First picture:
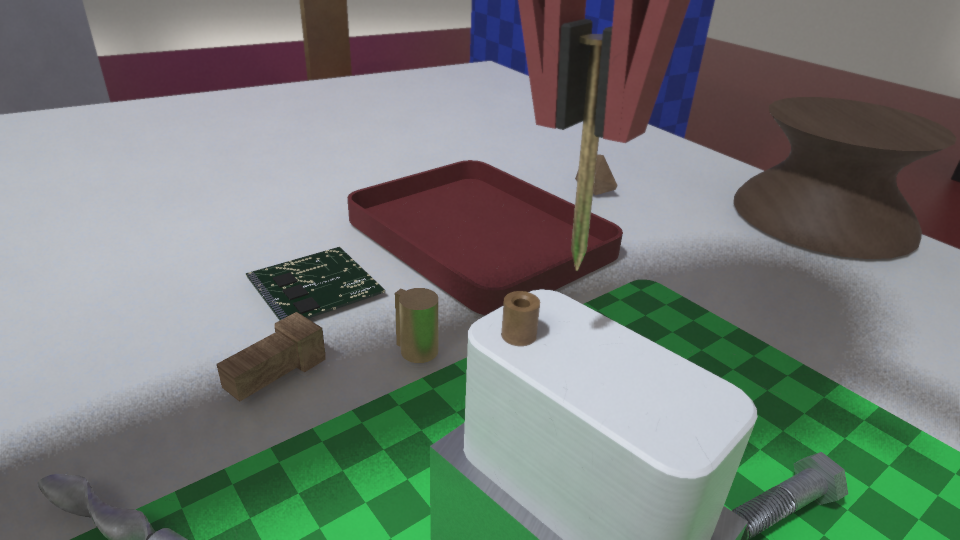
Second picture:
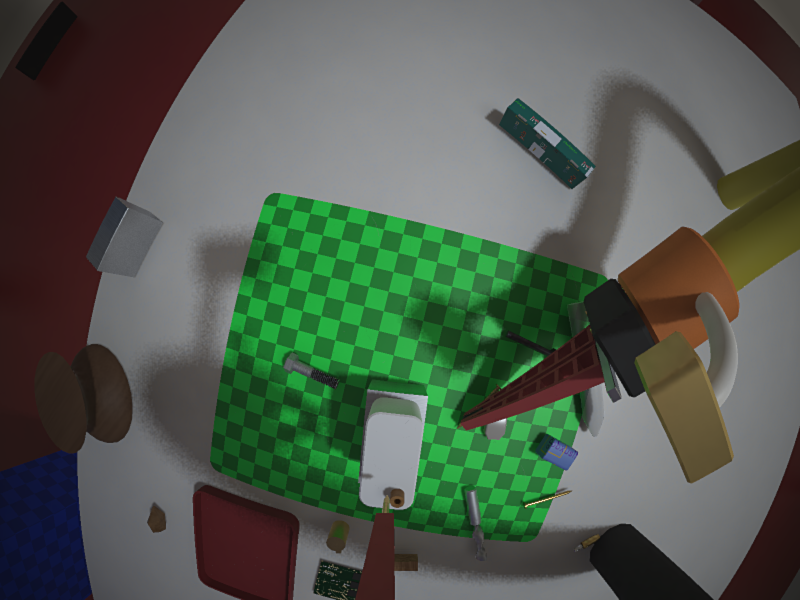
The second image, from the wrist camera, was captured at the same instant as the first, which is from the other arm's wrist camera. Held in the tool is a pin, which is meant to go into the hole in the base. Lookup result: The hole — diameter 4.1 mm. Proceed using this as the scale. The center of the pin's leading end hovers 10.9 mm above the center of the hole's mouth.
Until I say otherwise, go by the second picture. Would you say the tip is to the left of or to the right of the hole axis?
Left
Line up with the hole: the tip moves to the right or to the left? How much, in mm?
6 mm right
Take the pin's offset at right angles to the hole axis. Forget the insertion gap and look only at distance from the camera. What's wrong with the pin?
Too close to the camera.
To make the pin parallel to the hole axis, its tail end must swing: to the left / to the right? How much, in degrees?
1 deg right
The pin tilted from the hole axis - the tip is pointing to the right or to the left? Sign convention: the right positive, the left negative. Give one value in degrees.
1
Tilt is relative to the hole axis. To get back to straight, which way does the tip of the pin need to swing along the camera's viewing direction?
Away from the camera
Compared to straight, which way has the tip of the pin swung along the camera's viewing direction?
Toward the camera
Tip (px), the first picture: (576, 270)
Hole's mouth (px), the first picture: (522, 301)
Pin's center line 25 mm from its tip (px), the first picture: (587, 167)
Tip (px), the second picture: (387, 495)
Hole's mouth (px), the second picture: (397, 502)
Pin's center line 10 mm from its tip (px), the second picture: (386, 504)
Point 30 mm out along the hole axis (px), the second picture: (396, 527)
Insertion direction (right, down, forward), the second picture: [0.00, 0.06, 1.00]
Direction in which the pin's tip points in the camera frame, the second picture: [0.03, 0.01, 1.00]
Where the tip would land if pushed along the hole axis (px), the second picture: (388, 487)
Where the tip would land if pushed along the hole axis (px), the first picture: (571, 308)
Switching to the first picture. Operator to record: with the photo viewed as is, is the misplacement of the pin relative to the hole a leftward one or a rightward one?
Rightward
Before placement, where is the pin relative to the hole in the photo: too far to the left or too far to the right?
It's too far to the right.
